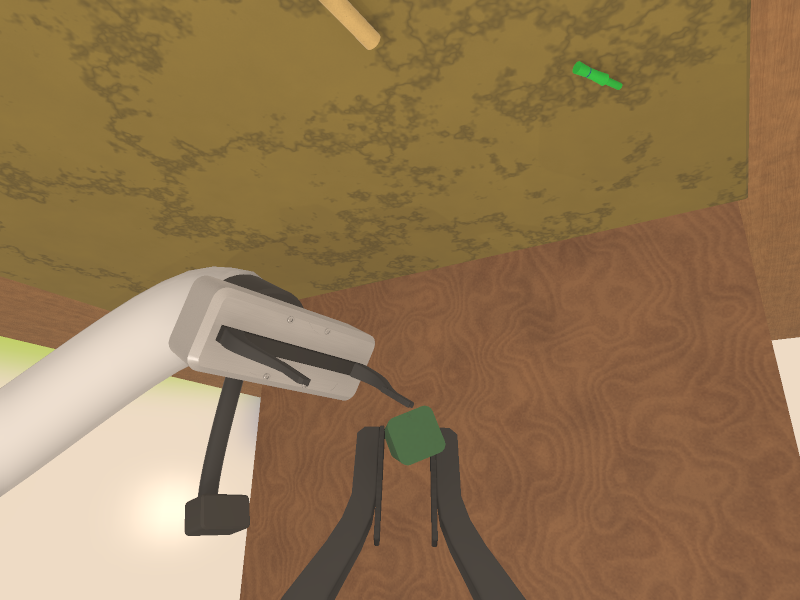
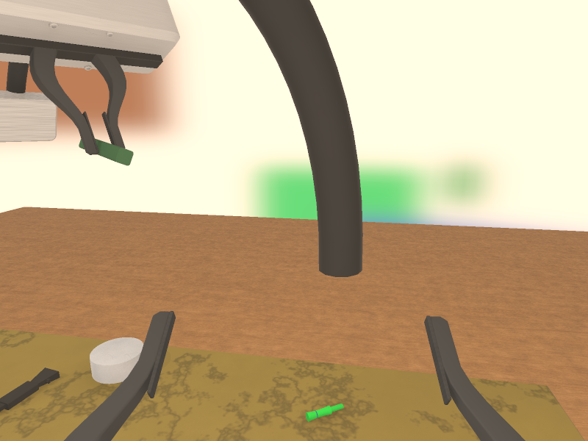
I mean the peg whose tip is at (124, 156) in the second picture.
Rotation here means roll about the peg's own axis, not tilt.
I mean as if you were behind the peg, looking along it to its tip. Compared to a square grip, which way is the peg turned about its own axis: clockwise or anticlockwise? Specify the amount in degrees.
23° anticlockwise

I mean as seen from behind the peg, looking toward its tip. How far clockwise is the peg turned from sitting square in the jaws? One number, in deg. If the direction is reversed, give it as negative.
-23

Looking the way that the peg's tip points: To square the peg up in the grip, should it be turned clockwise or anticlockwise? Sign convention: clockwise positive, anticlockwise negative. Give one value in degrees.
23
